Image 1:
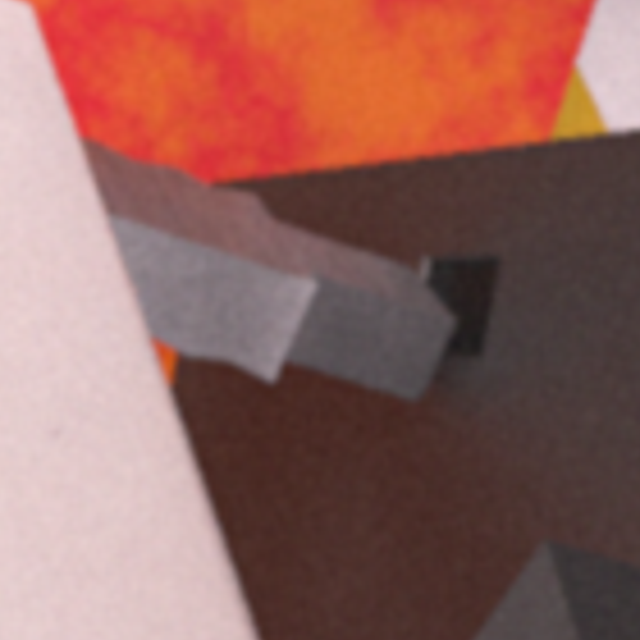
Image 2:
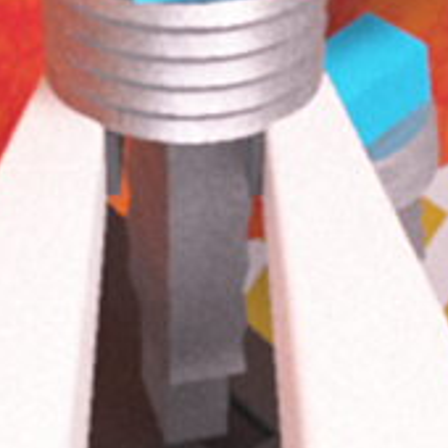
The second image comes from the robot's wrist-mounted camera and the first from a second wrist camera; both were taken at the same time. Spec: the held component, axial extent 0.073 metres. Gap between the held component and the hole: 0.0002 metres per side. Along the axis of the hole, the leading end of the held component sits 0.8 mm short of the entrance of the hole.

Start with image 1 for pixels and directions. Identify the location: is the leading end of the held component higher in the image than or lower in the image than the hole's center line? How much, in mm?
lower, 2.8 mm

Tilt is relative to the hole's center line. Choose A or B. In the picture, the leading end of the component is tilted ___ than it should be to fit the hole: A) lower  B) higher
A

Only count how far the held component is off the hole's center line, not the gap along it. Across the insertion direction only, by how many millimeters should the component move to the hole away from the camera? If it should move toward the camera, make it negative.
-3.0 mm

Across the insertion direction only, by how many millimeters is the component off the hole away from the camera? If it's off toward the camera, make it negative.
+3.0 mm

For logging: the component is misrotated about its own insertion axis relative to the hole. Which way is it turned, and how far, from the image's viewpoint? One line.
clockwise 23 degrees

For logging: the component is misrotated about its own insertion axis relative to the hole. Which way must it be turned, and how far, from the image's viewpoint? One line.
counterclockwise 23 degrees

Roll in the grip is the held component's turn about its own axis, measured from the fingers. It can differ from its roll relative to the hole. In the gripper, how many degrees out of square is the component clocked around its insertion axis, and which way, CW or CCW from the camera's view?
14° CCW

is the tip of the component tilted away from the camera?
no

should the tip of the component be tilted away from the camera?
yes
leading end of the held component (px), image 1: (418, 334)
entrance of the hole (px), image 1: (452, 305)
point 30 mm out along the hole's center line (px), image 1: (110, 226)
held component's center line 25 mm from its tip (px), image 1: (141, 243)
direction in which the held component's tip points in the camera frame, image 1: [0.93, 0.33, 0.16]
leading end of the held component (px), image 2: (183, 407)
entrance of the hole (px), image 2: (217, 417)
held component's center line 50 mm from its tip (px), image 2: (183, 38)
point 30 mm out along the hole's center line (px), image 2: (209, 232)
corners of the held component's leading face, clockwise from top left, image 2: (144, 381), (199, 372), (224, 434), (166, 444)
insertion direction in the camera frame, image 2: [0.04, 0.85, 0.52]
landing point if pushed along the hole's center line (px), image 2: (183, 411)
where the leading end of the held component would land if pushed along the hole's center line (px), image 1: (427, 336)
